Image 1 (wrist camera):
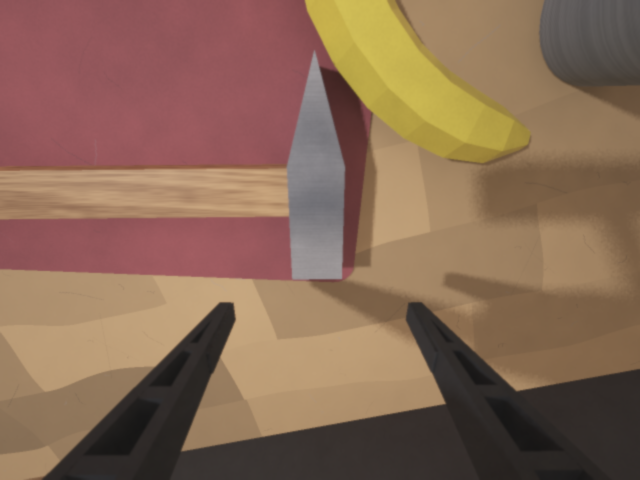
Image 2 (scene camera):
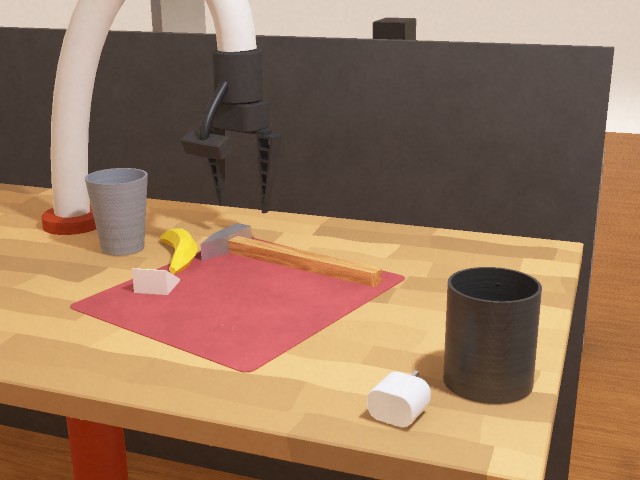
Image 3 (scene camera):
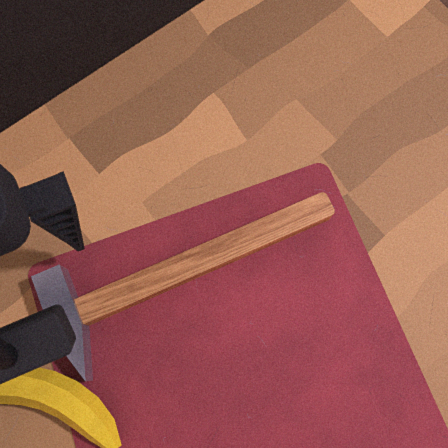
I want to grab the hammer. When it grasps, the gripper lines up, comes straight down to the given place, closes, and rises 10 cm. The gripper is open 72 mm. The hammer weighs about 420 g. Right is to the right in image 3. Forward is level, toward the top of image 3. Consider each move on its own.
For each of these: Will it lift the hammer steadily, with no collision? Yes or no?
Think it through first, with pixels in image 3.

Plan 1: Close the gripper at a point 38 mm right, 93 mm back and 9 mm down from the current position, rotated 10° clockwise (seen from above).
Open fingertips: [28, 399] and [123, 377]
Their height above the table: 39 mm
Way in: clear.
Between the pads: nothing. They close 18 mm short of it.
Answer: No

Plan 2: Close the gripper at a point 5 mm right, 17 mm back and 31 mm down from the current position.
Open fingertips: [7, 308] and [90, 274]
Their height above the table: 17 mm
Way in: clear.
The fingers overlap it by 7 mm from their tips.
Width at the pads: 24 mm
Once gripped, the pads press on it head-on.
Weight: about 420 g
Center of mass: [85, 306], 29 mm horizontally from the middle of where it's gripped
The pads can hold that.
Answer: Yes
